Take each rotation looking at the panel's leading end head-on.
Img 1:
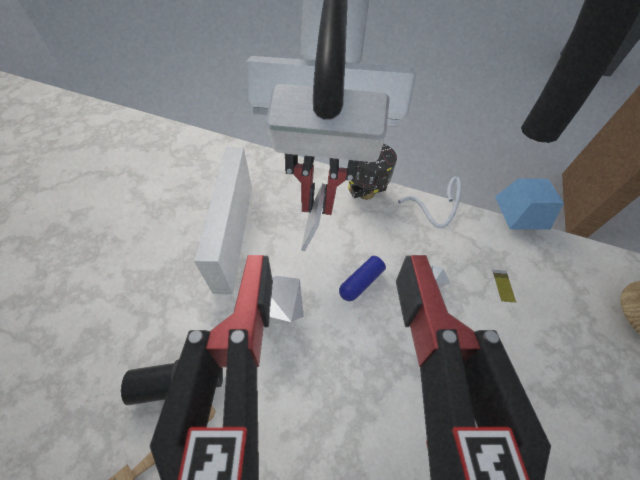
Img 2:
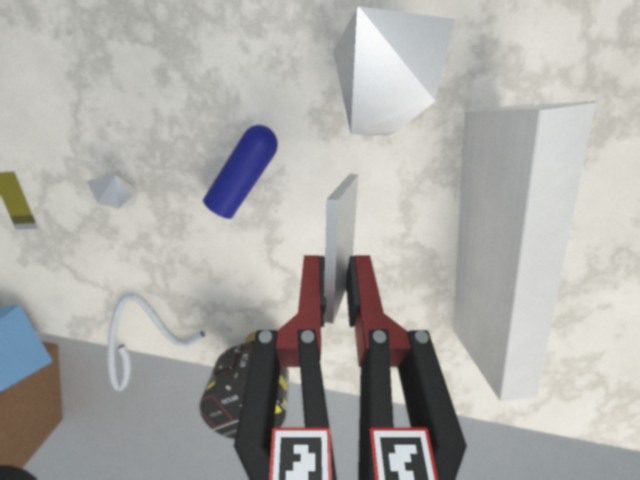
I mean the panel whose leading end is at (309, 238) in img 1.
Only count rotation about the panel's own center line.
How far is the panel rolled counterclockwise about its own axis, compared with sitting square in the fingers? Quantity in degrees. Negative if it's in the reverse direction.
-17
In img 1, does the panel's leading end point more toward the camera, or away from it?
Toward
